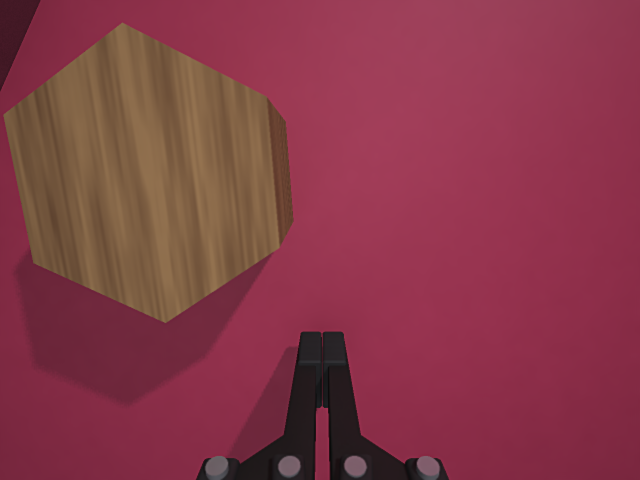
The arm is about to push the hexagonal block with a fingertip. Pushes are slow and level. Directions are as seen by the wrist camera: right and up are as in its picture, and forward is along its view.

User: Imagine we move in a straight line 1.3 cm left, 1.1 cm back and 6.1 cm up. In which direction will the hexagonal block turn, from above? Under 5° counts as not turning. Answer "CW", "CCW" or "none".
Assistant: CCW

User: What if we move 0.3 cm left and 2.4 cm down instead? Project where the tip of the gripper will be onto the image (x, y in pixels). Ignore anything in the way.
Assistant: (312, 423)
